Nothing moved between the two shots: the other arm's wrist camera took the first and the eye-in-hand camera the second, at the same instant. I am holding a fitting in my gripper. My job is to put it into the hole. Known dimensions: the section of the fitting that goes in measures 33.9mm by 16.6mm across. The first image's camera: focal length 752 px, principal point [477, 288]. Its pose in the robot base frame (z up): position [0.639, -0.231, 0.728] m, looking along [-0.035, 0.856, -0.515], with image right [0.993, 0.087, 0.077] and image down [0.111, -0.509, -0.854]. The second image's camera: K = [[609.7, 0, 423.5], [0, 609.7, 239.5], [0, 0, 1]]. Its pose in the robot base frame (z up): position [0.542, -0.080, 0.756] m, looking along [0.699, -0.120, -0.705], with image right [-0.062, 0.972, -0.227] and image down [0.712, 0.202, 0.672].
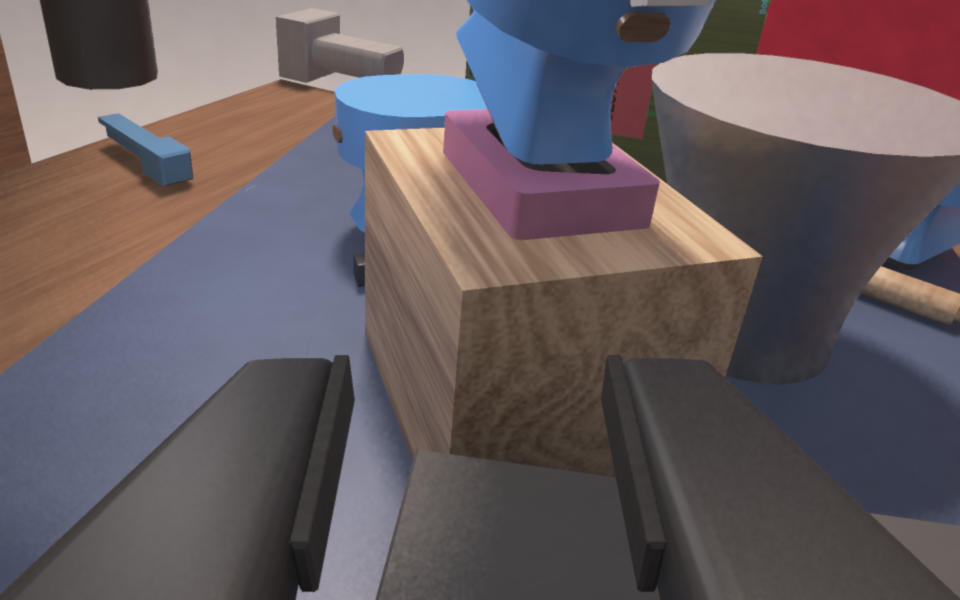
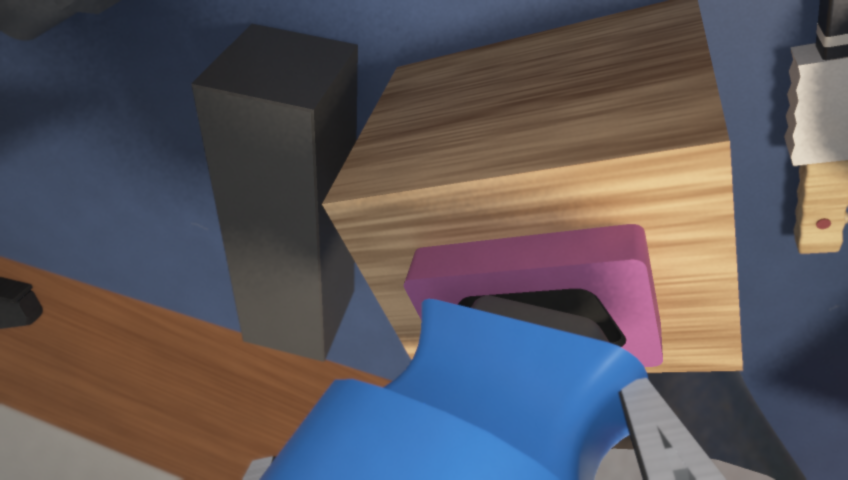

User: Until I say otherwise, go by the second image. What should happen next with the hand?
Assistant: Tilt the fitting's tail end 19° right and 7° closer to the camera, pivoting on its tip. Shift the fitting 2.5 mm left and 5.1 mm farther from the camera. Then push it straight in.
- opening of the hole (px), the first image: [544, 144]
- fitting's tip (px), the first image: [523, 113]
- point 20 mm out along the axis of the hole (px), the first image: [555, 52]
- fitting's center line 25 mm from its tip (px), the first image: [554, 11]
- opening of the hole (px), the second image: [531, 323]
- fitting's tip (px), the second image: [543, 331]
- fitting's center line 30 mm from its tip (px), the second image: [470, 461]
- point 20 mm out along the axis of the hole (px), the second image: [521, 404]
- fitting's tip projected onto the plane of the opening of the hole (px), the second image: [546, 309]
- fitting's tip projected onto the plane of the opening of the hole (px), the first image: [520, 138]
